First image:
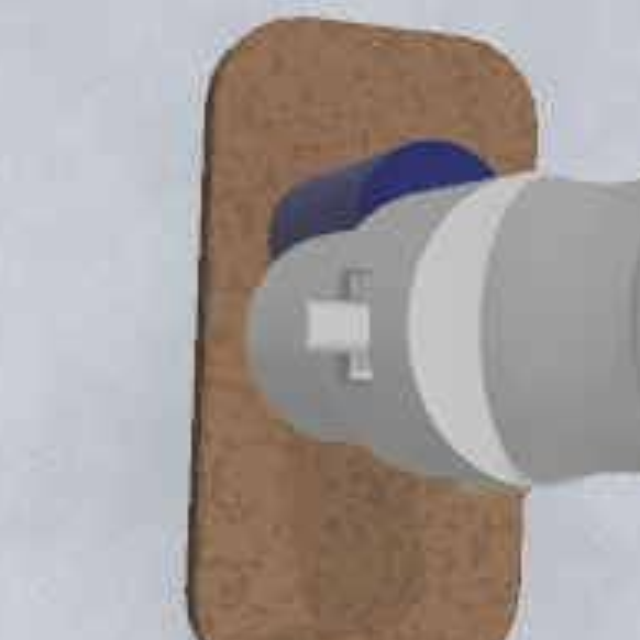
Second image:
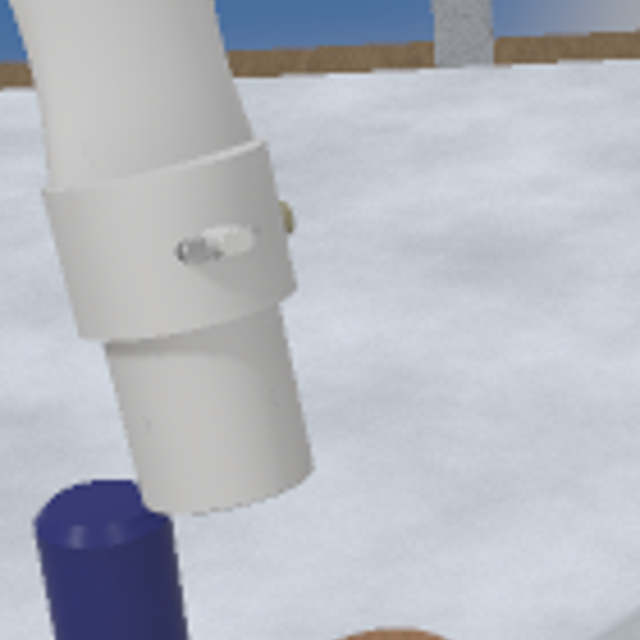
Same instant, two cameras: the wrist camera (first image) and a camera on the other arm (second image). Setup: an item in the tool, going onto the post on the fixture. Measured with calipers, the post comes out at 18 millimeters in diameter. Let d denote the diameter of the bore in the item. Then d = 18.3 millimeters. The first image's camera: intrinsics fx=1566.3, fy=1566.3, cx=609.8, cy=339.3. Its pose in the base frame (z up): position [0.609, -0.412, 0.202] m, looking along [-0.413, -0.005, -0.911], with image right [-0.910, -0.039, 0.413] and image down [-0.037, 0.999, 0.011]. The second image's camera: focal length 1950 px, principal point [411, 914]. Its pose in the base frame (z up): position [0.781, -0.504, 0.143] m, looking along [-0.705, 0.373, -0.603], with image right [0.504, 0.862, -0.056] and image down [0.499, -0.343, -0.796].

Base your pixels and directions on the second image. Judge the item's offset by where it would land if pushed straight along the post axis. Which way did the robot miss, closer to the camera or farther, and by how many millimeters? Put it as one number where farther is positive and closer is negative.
-5.5 mm
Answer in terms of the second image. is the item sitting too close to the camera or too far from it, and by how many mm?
too close to the camera, 5.5 mm
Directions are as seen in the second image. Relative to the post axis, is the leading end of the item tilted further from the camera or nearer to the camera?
Nearer
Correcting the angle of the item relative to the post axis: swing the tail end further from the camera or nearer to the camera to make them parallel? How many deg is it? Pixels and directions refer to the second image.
Nearer, 10°
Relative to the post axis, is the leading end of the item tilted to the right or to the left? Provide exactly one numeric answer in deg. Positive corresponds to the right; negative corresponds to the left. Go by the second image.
6
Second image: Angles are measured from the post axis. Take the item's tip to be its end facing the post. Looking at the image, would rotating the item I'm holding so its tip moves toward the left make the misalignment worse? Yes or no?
No
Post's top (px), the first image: [440, 218]
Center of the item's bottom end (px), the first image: [343, 337]
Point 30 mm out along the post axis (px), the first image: [541, 199]
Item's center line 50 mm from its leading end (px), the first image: [619, 327]
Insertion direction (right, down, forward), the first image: [-0.41, -0.01, 0.91]
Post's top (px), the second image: [99, 502]
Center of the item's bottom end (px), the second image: [229, 486]
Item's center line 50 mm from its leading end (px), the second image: [131, 68]
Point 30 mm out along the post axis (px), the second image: [61, 272]
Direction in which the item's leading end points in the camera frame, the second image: [0.18, 0.87, 0.46]
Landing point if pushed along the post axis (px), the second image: [231, 504]
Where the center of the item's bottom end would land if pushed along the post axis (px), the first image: [337, 337]
